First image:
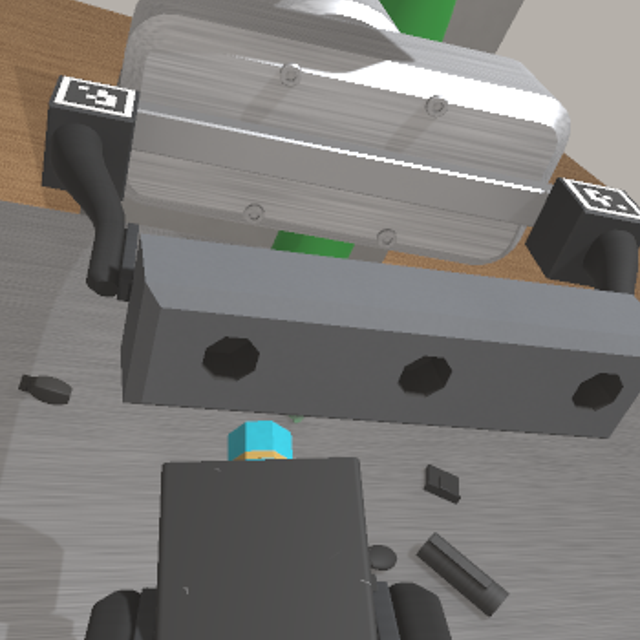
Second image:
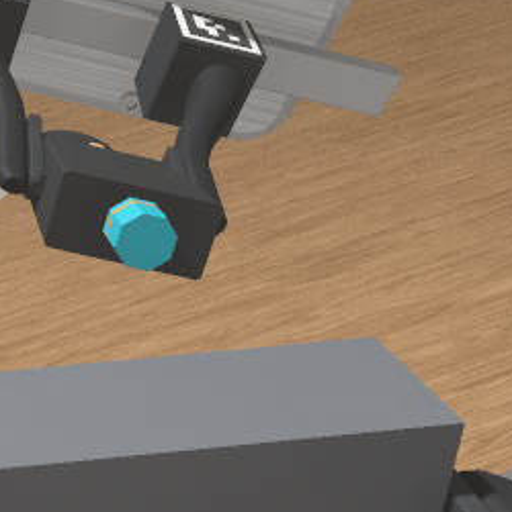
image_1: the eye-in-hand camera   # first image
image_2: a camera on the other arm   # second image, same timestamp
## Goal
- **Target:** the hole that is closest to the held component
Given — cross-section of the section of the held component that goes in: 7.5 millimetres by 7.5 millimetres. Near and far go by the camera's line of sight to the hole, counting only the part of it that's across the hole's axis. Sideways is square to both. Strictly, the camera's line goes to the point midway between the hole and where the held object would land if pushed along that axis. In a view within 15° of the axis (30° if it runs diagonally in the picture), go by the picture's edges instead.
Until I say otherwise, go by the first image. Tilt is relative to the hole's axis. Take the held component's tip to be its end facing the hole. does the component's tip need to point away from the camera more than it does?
yes

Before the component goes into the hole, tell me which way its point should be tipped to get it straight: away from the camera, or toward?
Away

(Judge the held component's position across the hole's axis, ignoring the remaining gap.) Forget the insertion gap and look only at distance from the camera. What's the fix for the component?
Move it away from the camera.

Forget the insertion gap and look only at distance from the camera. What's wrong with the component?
Too close to the camera.

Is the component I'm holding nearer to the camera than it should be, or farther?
It's nearer than it should be.

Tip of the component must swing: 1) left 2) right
1

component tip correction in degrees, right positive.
-9
